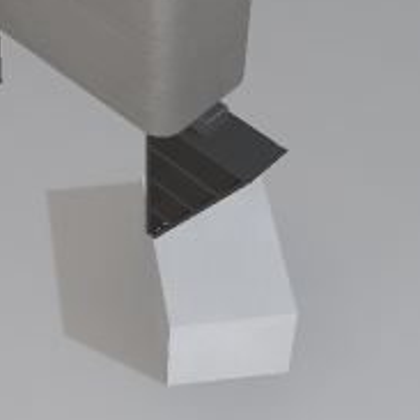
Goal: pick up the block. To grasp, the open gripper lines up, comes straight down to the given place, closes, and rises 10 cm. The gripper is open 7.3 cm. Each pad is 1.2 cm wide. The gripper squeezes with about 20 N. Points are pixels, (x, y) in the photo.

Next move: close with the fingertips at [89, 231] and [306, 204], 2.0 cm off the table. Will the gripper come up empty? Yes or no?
No
